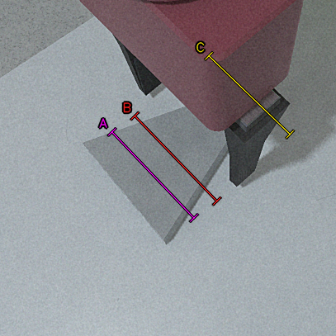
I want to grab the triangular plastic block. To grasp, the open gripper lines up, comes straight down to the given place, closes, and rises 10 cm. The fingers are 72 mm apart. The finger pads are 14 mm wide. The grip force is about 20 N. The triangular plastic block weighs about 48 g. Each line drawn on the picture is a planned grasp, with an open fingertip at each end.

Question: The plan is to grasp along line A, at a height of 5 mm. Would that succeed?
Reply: Yes.
